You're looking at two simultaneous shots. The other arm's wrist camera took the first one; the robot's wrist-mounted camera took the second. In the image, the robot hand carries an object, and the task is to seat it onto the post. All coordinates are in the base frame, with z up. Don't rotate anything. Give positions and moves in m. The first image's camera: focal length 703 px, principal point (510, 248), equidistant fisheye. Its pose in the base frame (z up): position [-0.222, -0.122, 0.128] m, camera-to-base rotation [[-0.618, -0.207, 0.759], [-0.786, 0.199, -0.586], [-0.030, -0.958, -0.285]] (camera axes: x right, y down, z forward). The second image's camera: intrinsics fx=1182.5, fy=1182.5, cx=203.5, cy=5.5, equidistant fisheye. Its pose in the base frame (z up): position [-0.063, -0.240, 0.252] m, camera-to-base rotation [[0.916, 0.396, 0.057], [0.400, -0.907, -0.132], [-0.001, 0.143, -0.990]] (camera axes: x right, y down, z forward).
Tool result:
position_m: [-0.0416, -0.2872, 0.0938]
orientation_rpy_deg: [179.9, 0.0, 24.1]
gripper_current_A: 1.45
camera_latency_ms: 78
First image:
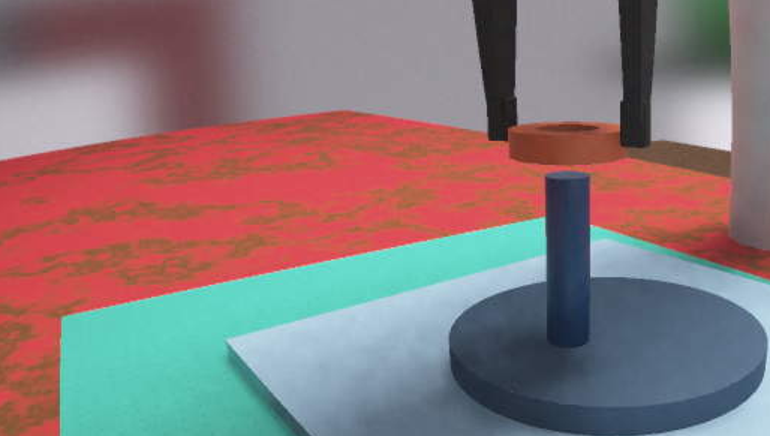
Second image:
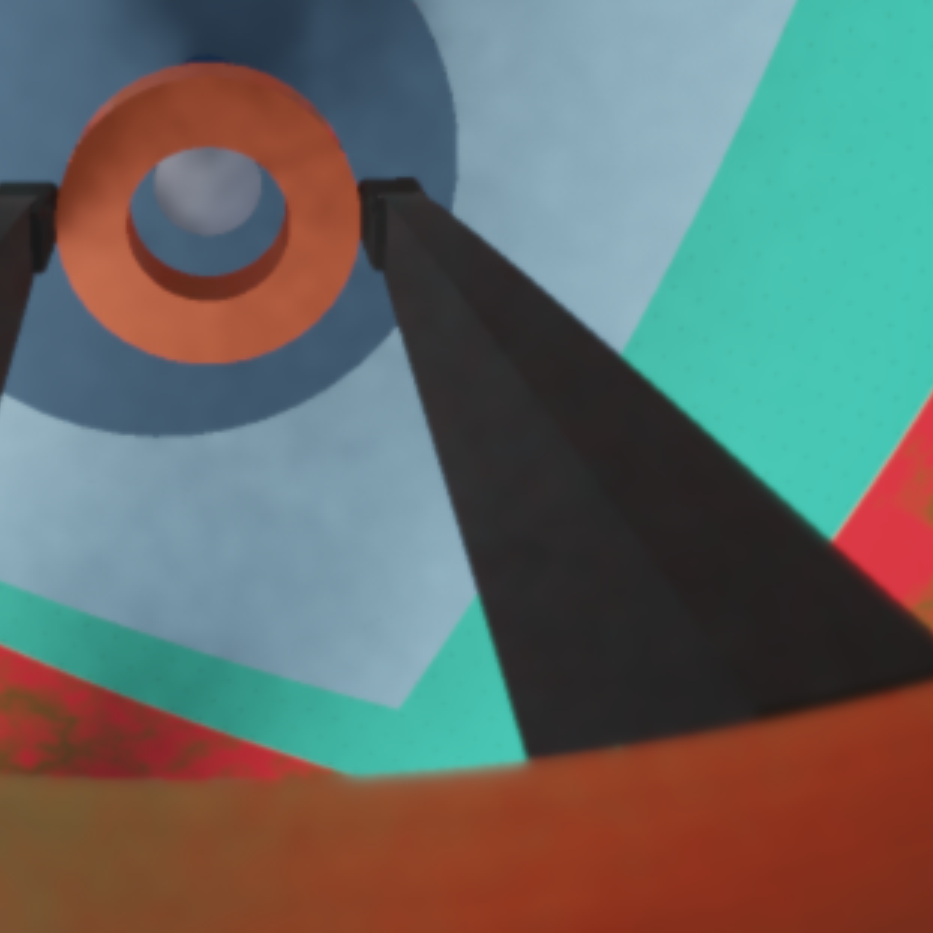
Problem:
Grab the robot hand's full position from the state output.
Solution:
[-0.0416, -0.2872, 0.0938]
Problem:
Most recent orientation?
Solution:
[179.9, 0.0, 24.1]
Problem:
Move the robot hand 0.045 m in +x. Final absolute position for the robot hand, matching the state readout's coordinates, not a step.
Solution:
[0.0034, -0.2872, 0.0938]
